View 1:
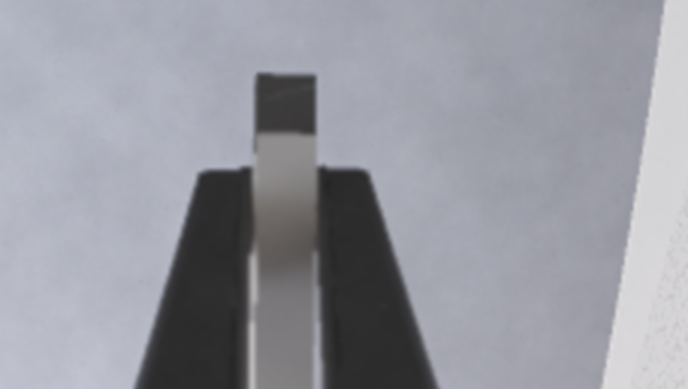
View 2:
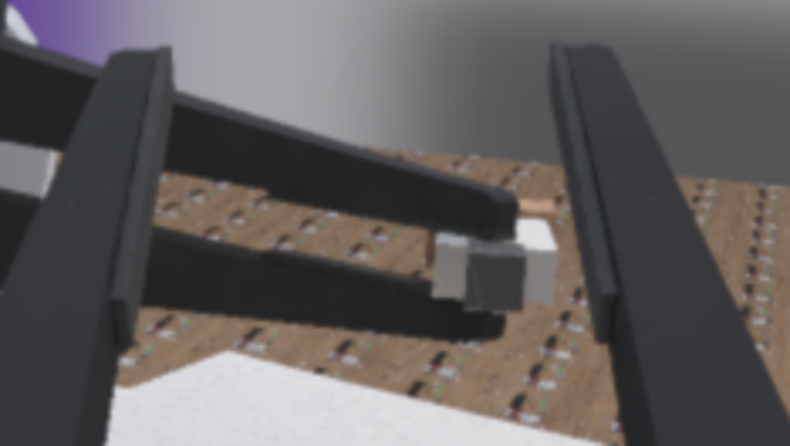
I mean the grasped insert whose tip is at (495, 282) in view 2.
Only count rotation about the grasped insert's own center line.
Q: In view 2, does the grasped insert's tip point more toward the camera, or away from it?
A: toward
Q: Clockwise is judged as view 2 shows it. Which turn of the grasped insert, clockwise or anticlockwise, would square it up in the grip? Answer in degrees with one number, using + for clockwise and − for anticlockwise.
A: 3
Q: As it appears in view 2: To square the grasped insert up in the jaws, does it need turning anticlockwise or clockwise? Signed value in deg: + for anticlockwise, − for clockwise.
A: -3
